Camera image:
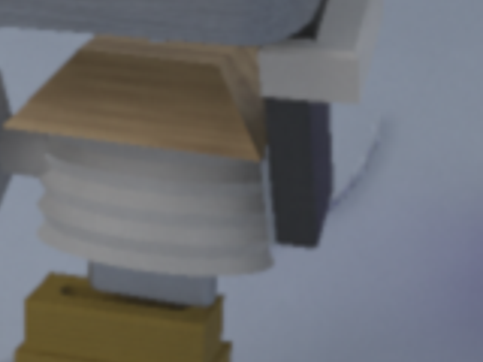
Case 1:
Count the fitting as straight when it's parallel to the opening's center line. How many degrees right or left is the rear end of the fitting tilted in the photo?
2° right.
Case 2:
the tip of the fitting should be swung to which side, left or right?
right
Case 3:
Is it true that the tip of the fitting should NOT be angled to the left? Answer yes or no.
yes
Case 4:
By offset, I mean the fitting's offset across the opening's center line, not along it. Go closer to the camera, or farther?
Farther.
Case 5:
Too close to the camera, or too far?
Too close.
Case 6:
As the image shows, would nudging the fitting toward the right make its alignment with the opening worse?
Yes
